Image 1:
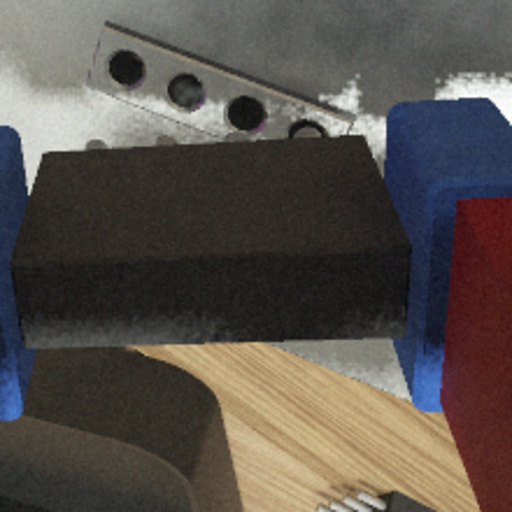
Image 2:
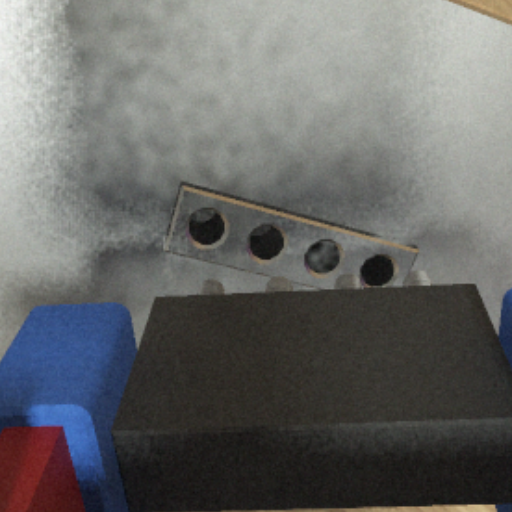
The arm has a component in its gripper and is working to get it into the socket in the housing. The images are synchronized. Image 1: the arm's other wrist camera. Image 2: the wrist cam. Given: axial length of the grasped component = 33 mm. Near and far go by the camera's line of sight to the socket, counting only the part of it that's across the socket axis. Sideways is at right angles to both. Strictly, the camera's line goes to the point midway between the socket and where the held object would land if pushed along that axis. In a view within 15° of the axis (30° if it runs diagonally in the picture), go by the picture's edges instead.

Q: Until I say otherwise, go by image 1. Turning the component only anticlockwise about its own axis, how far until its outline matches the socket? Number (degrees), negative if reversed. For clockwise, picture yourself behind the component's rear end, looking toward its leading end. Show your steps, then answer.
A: Across its leading end, its midline runs from (84, 152) to (319, 139)
Matched to the socket, that would run from (88, 111) to (310, 179)
So it's rolled about 22° anticlockwise
Final answer: -22
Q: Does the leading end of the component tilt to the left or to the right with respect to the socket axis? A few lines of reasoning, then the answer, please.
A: Leading end at (200, 145)
30 mm back along its center line: (206, 284)
If it were straight, that would be at (140, 295)
The difference has a component of 56.8 px to the right
At about 11.45 px/mm, that's 56.8 / 11.45 = 5.0 mm
Its rear end leans asin(5.0 / 30) = 10° that way, so its leading end points to the left
Final answer: left
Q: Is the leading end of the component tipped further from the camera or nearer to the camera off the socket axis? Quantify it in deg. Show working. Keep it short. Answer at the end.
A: Leading end at (200, 145)
30 mm back along its center line: (206, 284)
If it were straight, that would be at (140, 295)
The difference has a component of 30.3 px nearer to the camera
At about 9.11 px/mm, that's 30.3 / 9.11 = 3.3 mm
Its rear end leans asin(3.3 / 30) = 6° that way, so its leading end points further from the camera
Final answer: further, 6°
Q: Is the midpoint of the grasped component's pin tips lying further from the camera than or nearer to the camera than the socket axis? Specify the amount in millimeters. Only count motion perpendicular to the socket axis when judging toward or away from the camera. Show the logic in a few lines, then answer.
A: Image 1: leading end at (200, 145), socket at (214, 104)
Image 2: leading end at (313, 286), socket at (296, 251)
Let g be the gap along the axis, d the offset away from image 1's camera, and s the offset to the right in image 1
s ≈ 0.2 mm
In image 1 it looks 5.0 mm out along the axis: 0.43 g + 0.9 d = 5.0
In image 2 it looks 4.5 mm out along the axis: 0.41 g - 0.65 d - 0.65 s = 4.5
Solving: g = 11.4 mm, d = 0.1 mm
Final answer: further, 0.1 mm
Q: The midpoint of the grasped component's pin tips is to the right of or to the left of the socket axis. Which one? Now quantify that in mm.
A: right, 0.2 mm
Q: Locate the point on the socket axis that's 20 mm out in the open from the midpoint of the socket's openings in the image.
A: (184, 180)
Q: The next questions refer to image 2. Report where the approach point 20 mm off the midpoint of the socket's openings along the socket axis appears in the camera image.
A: (331, 319)
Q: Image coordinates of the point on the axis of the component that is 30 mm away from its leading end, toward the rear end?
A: (319, 449)
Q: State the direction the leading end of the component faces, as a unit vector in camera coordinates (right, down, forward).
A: [0.03, -0.55, 0.84]
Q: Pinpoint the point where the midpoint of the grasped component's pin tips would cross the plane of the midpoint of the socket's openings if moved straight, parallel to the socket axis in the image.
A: (294, 251)
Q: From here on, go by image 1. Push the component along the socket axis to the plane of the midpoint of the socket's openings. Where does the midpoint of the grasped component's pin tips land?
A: (216, 105)
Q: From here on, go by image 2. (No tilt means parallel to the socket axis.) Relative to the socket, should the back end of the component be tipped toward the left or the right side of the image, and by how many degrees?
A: Toward the right side, 11 degrees
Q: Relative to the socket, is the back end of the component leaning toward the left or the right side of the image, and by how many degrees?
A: Toward the left side, 11 degrees
